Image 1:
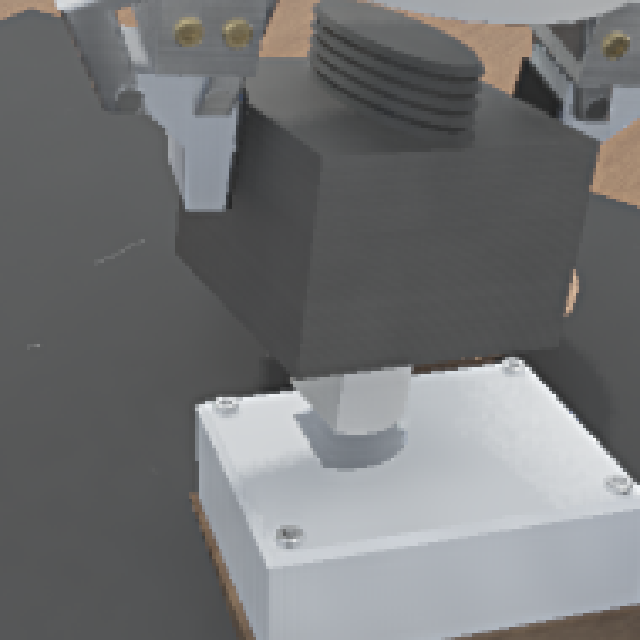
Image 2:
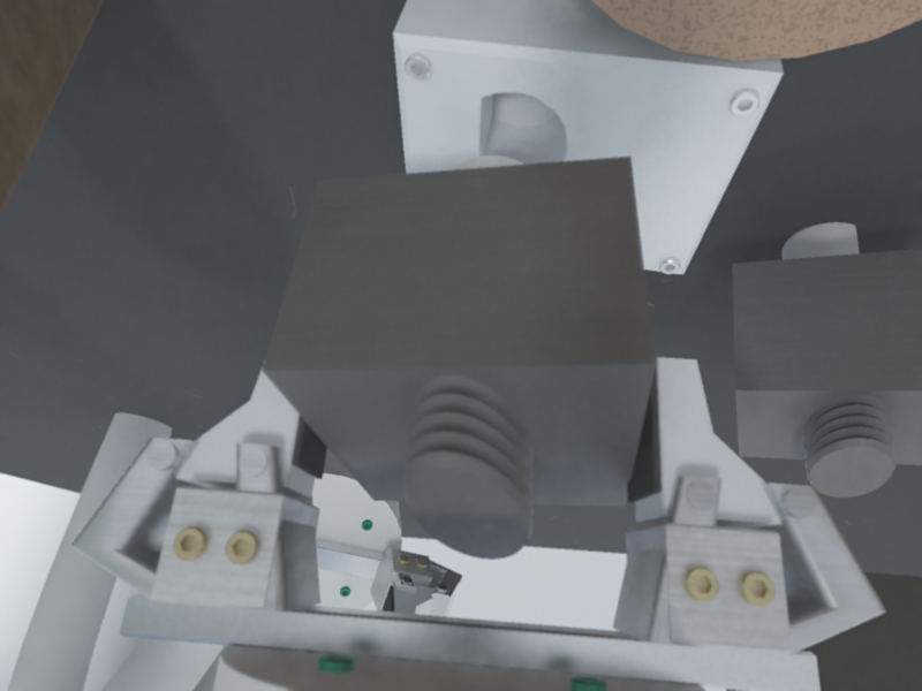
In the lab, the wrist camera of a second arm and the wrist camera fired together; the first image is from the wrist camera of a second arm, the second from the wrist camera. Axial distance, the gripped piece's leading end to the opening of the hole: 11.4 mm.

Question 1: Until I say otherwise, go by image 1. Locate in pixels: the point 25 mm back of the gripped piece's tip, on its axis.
[358, 293]
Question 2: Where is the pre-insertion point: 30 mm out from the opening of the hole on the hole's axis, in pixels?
[346, 308]
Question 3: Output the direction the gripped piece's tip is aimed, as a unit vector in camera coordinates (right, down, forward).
[-0.10, 0.90, 0.43]
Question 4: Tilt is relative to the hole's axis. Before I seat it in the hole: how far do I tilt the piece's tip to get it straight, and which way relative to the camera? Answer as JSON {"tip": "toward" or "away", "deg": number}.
{"tip": "away", "deg": 2}
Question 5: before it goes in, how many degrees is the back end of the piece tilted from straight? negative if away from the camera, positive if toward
-2°
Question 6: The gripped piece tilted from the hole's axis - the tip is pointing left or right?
Left
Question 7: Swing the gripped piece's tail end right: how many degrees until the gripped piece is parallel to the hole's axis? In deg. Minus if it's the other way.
-5
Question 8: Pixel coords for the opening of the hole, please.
[342, 435]
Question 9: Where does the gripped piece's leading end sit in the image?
[343, 404]
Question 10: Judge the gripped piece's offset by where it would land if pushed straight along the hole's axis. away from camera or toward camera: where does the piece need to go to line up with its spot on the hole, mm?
away from camera, 7.0 mm
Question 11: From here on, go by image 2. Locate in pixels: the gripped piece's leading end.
[493, 196]
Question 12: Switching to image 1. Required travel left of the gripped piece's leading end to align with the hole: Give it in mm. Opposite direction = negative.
0.0
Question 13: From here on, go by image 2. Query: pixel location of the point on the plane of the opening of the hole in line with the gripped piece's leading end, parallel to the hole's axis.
[499, 164]
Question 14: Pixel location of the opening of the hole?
[510, 143]
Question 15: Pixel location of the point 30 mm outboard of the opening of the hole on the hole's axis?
[492, 235]
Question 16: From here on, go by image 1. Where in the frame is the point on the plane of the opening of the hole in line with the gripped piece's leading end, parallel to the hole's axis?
[342, 452]
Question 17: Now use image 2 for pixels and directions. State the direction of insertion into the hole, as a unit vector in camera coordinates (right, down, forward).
[0.17, -0.83, 0.53]
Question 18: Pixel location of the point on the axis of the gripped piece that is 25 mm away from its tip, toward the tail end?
[487, 278]
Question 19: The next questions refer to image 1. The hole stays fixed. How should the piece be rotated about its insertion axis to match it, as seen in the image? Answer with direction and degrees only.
clockwise 9 degrees
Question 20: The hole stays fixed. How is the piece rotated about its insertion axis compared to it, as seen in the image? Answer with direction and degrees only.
counterclockwise 9 degrees
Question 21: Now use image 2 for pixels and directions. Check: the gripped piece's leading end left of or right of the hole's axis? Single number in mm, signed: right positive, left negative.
-1.6
